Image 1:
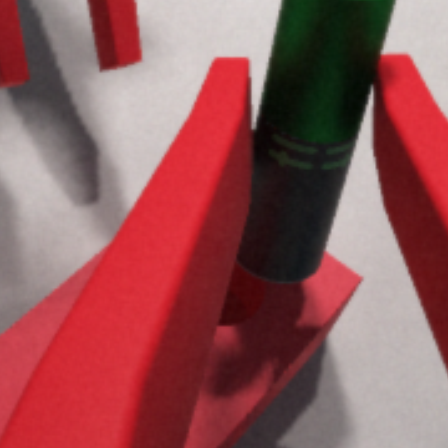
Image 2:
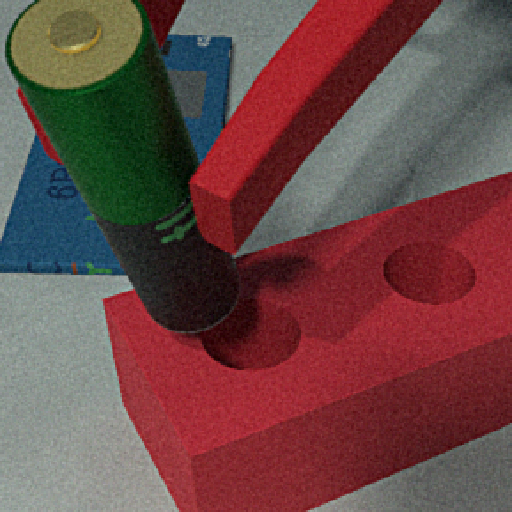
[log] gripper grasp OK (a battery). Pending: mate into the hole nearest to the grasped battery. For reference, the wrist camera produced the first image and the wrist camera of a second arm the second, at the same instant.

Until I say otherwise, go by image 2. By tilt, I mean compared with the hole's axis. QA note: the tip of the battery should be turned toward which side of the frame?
Left

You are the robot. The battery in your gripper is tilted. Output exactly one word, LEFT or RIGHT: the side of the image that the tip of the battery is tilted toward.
RIGHT

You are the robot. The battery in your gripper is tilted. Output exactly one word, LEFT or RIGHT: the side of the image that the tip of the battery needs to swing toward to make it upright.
LEFT

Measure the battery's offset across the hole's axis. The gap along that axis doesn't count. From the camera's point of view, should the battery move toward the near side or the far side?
Toward the near side.

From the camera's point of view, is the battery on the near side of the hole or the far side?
The far side.

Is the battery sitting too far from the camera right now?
Yes

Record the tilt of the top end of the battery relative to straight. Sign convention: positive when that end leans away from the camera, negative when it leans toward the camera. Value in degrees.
-16°

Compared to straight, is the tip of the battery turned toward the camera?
No

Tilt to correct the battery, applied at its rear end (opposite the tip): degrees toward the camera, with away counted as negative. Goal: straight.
-16°

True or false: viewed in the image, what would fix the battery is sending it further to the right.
True

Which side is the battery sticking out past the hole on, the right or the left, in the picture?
left

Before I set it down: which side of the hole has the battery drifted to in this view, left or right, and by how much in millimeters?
Left, 12 millimeters
